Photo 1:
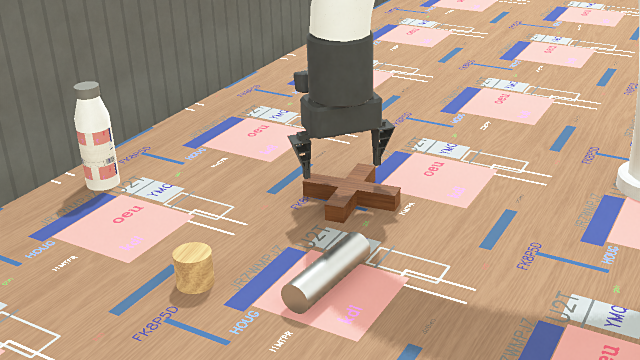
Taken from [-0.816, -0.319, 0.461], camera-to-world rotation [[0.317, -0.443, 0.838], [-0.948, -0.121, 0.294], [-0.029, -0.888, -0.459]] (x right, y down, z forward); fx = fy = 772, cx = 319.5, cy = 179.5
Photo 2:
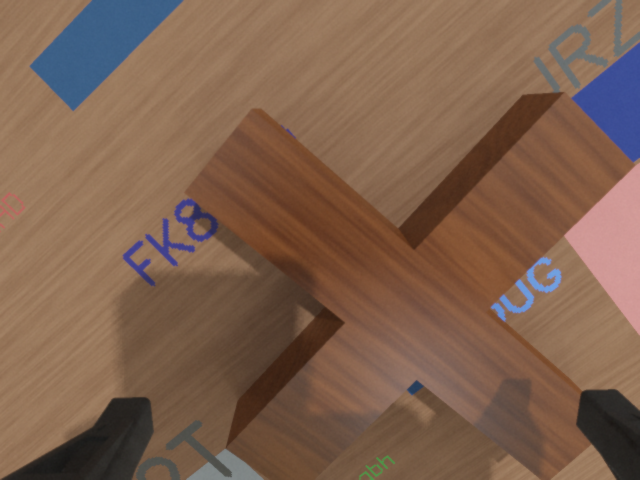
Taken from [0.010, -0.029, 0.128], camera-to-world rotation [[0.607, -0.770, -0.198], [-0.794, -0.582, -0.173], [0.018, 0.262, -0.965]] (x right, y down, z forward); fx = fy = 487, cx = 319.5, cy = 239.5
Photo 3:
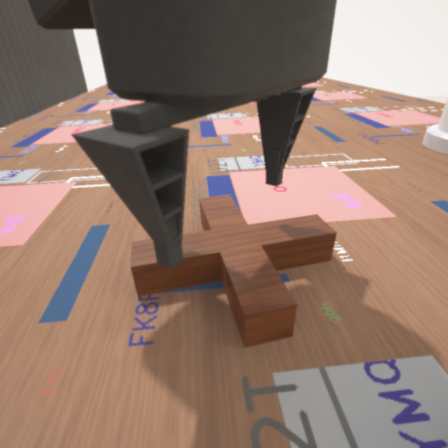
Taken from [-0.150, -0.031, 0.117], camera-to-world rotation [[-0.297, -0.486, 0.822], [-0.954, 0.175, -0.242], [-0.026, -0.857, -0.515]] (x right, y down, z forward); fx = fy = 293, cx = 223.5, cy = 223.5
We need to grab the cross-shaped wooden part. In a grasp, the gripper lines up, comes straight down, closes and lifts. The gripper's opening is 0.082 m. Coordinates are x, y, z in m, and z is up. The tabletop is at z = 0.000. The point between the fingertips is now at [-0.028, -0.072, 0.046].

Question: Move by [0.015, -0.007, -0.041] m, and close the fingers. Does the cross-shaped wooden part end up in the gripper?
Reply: Yes

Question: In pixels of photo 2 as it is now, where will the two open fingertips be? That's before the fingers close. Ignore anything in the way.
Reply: [252, 296] and [555, 292]

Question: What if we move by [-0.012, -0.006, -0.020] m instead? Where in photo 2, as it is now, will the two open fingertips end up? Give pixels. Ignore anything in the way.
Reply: [173, 409] and [514, 403]
